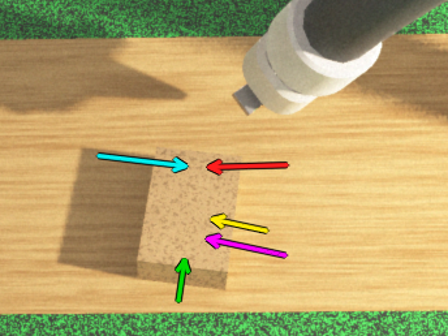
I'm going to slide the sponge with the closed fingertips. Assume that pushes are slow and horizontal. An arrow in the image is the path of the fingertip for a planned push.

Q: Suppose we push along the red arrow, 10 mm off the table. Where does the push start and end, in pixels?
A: From (286, 165) to (209, 167)

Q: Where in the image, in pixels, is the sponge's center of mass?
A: (190, 217)

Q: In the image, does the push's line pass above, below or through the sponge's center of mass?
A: Above it

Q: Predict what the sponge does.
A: It slides, and turns counterclockwise by about 20° (seen from above).
